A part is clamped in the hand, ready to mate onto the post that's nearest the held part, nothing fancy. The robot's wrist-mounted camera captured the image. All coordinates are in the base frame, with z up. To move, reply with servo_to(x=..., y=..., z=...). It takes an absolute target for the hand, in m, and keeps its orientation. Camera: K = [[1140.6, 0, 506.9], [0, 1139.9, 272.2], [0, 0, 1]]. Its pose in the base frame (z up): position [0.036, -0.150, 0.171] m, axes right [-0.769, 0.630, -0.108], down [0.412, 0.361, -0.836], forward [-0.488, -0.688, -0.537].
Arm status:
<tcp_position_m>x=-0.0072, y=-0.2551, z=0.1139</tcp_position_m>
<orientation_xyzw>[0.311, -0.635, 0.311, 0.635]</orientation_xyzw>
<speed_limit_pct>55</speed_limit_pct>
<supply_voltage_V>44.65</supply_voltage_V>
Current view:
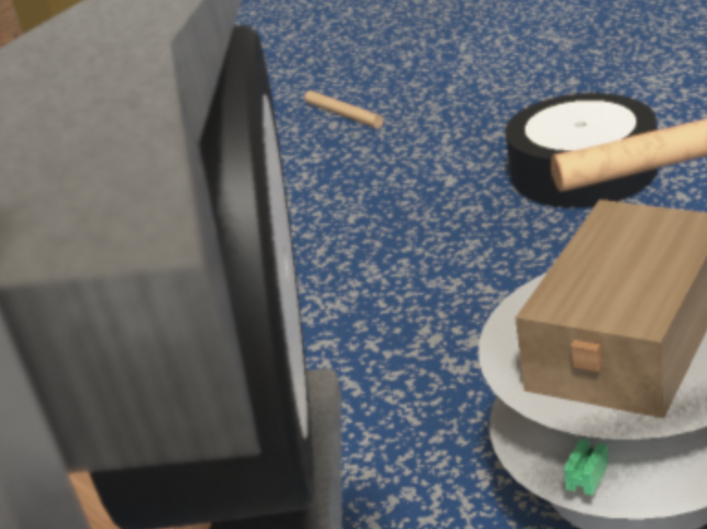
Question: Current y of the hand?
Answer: -0.2551

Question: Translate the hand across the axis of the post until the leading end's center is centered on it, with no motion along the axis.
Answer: servo_to(x=-0.0071, y=-0.2548, z=0.1172)
